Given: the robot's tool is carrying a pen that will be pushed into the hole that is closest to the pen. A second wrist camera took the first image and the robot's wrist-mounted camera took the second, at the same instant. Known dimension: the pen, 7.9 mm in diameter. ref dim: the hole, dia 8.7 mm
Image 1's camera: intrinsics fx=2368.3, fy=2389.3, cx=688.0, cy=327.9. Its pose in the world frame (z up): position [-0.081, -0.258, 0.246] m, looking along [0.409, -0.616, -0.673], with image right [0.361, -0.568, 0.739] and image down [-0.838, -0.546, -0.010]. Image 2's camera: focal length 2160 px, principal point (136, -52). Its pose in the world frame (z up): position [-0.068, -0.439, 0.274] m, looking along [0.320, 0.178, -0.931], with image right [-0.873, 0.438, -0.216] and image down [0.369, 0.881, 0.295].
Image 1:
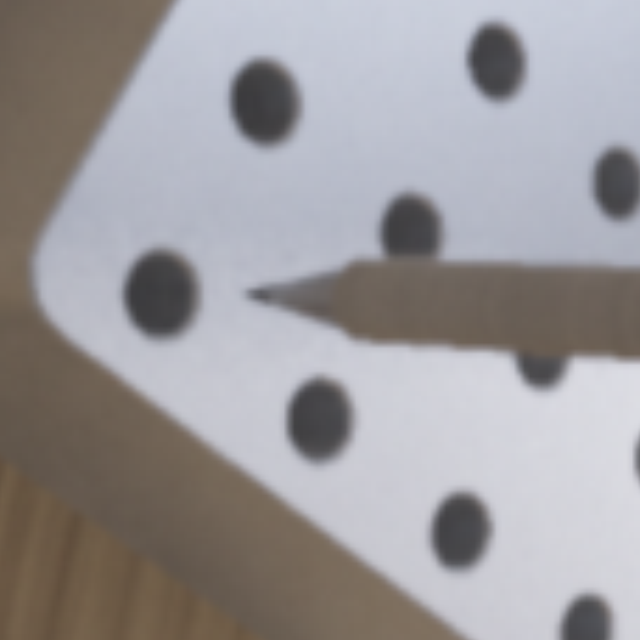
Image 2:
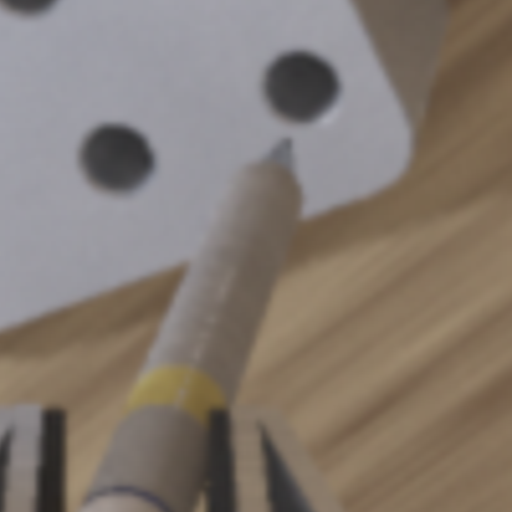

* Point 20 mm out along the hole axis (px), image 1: (286, 291)
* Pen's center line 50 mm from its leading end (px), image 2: (209, 335)
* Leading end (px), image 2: (287, 140)
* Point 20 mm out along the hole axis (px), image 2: (273, 156)
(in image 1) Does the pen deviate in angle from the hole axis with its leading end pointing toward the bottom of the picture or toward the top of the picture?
Up
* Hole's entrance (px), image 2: (301, 89)
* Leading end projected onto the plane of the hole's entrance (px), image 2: (307, 90)
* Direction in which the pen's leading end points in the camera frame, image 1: [-0.75, -0.04, 0.66]
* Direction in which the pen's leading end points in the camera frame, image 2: [0.20, -0.25, 0.95]
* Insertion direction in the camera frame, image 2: [0.22, -0.30, 0.93]
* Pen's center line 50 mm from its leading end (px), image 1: (624, 313)
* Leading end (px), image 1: (248, 294)
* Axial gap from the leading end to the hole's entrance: 15 mm
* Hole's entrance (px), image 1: (162, 295)
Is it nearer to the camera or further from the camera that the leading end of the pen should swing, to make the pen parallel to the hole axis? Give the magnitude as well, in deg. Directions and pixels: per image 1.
Further, 1°
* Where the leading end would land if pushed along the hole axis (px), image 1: (157, 297)
